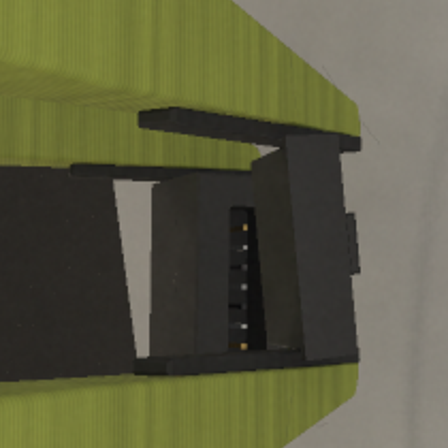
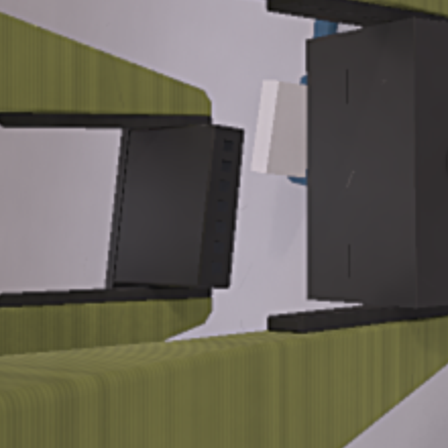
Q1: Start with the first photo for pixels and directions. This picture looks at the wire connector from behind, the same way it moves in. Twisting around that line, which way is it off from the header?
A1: Counterclockwise.
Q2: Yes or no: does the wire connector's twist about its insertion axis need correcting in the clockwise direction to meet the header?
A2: Yes
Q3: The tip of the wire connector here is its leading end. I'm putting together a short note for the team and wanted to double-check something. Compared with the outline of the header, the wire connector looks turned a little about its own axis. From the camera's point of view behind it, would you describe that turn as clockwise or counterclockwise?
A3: Counterclockwise
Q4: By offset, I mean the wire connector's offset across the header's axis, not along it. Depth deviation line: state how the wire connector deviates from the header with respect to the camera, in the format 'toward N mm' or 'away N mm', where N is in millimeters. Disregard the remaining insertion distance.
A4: toward 4.9 mm
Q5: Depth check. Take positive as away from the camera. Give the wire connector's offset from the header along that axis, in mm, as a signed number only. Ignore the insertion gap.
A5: -4.9
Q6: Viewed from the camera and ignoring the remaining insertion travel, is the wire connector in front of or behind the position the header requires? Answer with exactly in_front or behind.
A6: in_front
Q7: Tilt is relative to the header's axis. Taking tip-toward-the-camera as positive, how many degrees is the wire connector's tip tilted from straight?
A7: -9 degrees
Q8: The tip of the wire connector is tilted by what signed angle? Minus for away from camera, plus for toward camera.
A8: -9°
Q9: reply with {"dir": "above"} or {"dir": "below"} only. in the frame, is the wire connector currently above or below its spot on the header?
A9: {"dir": "above"}
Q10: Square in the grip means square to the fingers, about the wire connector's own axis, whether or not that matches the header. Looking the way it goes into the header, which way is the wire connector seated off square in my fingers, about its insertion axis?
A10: Counterclockwise
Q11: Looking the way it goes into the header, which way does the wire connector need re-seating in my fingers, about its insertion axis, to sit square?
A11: Clockwise
